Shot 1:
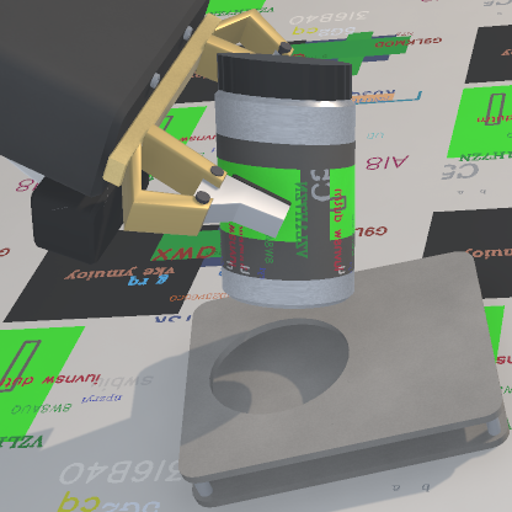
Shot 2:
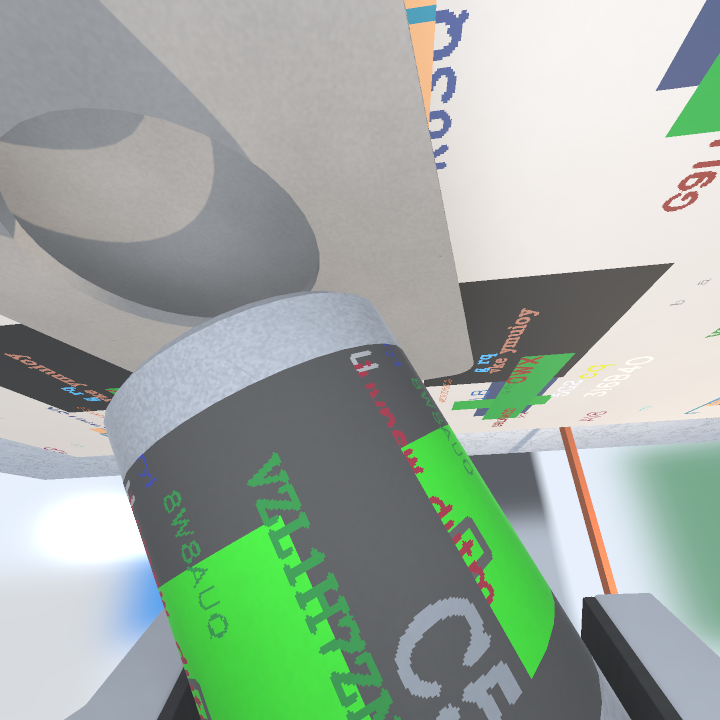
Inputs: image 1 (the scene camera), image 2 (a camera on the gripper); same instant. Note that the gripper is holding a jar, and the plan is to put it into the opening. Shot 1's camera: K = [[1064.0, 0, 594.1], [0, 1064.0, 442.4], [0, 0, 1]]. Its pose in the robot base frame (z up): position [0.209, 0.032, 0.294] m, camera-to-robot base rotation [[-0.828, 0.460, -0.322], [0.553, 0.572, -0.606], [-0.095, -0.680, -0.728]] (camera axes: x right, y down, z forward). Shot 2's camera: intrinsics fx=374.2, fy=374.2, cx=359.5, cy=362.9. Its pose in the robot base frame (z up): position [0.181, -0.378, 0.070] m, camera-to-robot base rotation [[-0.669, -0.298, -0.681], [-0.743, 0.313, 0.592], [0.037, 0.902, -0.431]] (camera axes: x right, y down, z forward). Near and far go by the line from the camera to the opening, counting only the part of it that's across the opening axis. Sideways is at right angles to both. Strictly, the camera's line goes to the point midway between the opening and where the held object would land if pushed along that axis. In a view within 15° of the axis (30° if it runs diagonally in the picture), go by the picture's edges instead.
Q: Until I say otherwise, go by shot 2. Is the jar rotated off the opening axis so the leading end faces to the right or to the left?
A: left
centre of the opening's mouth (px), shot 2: [177, 255]
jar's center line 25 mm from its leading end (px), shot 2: [317, 495]
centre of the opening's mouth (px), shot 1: [279, 364]
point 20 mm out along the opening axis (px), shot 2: [157, 344]
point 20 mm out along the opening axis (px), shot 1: [263, 326]
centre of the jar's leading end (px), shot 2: [257, 371]
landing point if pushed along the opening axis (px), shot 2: [266, 272]
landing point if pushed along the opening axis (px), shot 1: [306, 337]
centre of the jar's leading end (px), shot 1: [289, 293]
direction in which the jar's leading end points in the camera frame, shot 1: [-0.09, 0.93, 0.37]
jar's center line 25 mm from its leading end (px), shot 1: [288, 230]

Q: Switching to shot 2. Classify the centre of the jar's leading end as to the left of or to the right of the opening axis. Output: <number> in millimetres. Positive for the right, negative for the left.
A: 17.2
